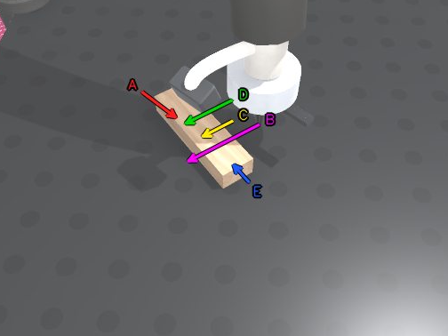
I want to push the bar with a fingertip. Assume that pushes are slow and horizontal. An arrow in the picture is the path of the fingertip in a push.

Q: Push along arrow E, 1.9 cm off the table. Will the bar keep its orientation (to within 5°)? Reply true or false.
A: true
